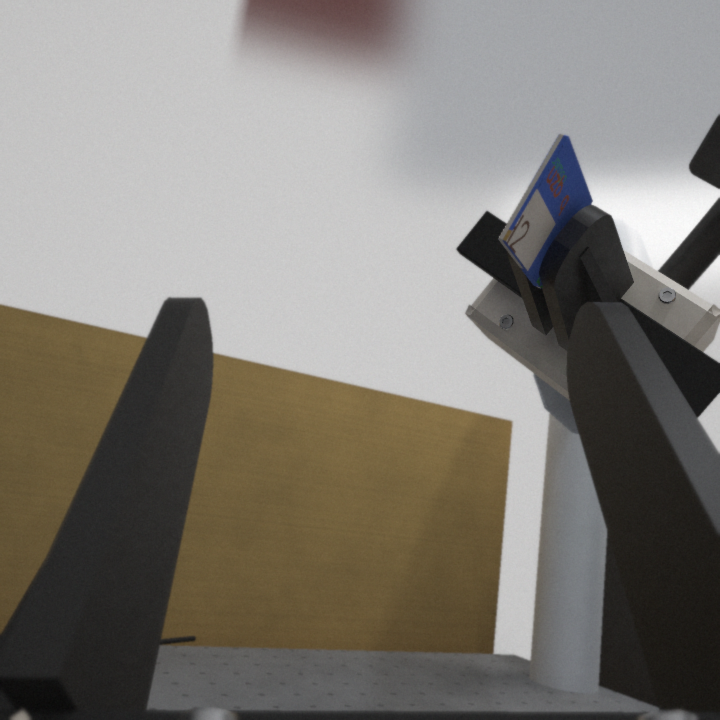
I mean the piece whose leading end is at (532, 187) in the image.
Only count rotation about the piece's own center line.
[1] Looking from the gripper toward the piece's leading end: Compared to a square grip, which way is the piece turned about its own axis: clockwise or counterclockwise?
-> clockwise
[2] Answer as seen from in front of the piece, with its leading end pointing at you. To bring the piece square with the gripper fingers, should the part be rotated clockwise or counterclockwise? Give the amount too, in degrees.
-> clockwise, 9 degrees
